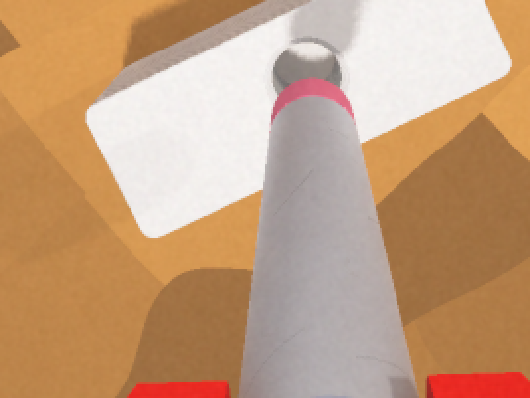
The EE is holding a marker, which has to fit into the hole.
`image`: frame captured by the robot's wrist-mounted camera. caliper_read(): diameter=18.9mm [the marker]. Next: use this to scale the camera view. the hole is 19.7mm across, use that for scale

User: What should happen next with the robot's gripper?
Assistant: It's lined up and straight, so guide it straight in.
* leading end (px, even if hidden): (312, 116)
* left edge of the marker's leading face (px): (276, 121)
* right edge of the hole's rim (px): (342, 74)
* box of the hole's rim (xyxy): [271, 44, 342, 113]
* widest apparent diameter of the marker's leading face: 73 px
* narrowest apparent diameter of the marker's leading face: 70 px
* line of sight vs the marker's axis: 21.7°
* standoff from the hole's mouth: 29 mm
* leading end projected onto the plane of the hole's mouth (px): (307, 78)
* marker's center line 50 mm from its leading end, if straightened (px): (328, 239)
